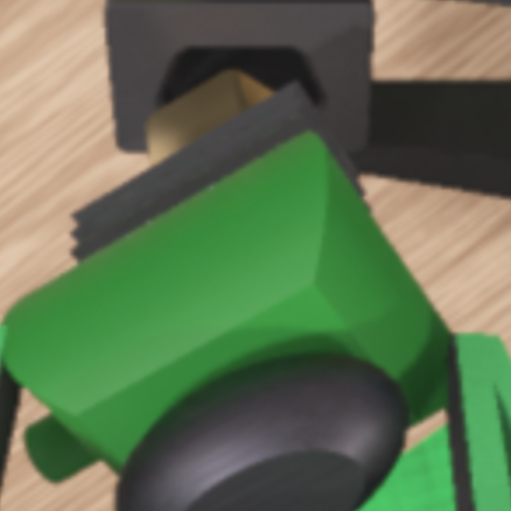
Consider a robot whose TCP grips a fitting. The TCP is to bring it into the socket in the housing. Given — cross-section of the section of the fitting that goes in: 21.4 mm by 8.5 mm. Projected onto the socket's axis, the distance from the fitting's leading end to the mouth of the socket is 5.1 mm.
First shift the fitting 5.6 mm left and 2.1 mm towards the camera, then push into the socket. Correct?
No. That move goes the wrong way. Swing the fitting's back end 5° left and 5° away from the camera, pivoting on its tip. Twist it 31° clockwise, as seen from its back end. Move the fitting 5.6 mm right and 2.1 mm towards the camera. Then push it straight in.

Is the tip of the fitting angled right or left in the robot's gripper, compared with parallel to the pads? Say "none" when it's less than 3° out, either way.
left
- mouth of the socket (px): (241, 83)
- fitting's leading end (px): (203, 113)
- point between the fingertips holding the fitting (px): (234, 357)
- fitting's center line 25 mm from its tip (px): (218, 204)
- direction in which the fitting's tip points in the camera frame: [-0.16, -0.59, 0.79]
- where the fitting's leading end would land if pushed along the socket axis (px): (204, 93)
